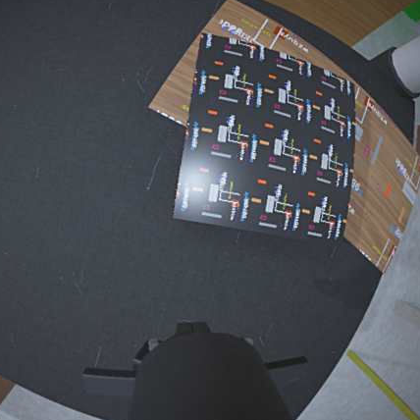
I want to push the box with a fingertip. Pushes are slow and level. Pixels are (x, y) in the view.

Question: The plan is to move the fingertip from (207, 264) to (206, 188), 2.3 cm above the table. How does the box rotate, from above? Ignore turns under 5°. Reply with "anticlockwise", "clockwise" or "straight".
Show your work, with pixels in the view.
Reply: In the view, it goes mostly up.
The center of mass is at (271, 141).
The push's line passes left of the center of mass.
Pushing up, left of the center of mass, turns it clockwise.
Answer: clockwise
